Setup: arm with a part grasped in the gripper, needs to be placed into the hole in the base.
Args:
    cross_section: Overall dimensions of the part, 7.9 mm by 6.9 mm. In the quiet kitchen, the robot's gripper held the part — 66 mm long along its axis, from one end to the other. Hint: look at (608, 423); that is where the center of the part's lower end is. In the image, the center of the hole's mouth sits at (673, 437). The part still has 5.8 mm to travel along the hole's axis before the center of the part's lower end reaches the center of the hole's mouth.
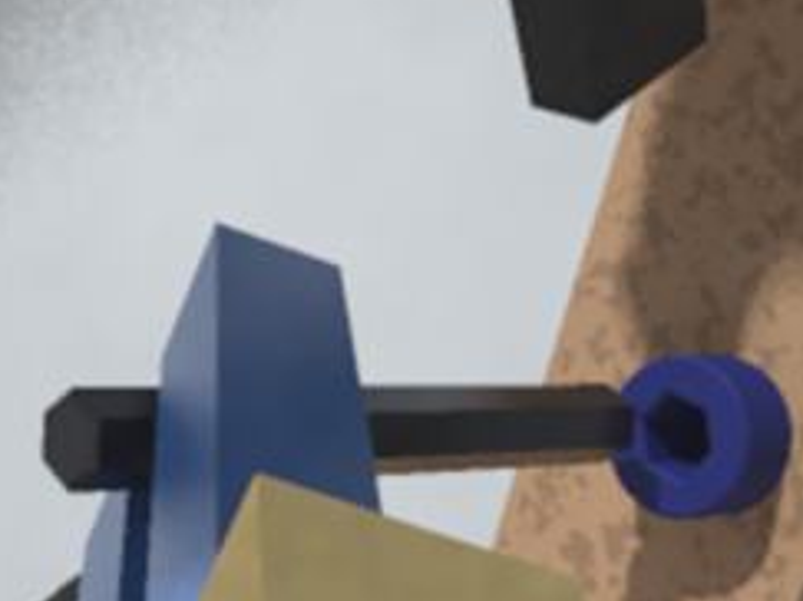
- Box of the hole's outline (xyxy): [640, 397, 707, 477]
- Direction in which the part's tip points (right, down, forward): [0.77, -0.04, 0.64]
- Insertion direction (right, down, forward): [0.77, -0.05, 0.64]
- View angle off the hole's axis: 33.9 deg
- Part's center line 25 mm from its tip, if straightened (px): (438, 429)
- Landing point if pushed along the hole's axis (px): (642, 422)
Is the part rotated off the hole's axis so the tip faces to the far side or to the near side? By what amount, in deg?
0.0 deg
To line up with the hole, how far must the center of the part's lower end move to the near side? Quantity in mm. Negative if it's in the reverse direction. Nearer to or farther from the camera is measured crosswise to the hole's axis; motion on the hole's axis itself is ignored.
4
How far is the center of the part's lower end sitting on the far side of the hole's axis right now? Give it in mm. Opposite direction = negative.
4
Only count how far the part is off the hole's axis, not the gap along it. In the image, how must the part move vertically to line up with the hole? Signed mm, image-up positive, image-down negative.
-2 mm
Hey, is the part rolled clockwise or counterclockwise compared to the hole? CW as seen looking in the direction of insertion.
Clockwise
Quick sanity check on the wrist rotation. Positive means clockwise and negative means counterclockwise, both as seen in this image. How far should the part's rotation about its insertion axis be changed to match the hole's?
-13.2°
